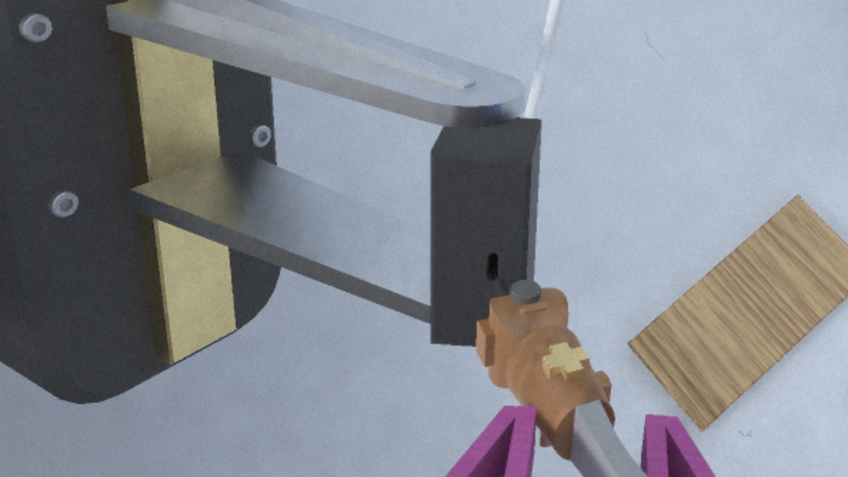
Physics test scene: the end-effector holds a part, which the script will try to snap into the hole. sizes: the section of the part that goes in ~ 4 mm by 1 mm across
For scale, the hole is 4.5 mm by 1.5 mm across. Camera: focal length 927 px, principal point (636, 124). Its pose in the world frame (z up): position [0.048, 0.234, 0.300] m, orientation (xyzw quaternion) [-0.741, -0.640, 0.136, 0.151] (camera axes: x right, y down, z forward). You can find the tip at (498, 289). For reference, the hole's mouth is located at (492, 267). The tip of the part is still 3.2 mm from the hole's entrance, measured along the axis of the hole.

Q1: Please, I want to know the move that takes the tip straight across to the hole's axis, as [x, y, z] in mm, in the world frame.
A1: [-1.3, -0.9, 1.2]
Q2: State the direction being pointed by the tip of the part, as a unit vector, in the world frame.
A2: [-0.75, -0.36, -0.55]
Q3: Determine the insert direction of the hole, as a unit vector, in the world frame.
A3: [-0.70, 0.09, -0.71]
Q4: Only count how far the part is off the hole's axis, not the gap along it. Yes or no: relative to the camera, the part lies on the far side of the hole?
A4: Yes
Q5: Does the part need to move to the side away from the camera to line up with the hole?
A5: No
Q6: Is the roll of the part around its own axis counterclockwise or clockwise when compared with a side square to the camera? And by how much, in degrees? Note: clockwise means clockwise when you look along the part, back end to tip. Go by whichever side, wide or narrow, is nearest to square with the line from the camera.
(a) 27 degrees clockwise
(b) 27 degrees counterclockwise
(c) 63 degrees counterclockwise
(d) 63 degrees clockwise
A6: a
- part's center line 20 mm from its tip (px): (552, 377)
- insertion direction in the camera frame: [0.00, -0.36, 0.93]
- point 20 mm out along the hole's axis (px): (470, 348)
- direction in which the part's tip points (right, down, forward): [-0.46, -0.42, 0.78]
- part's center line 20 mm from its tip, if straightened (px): (476, 375)
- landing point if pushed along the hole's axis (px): (500, 277)
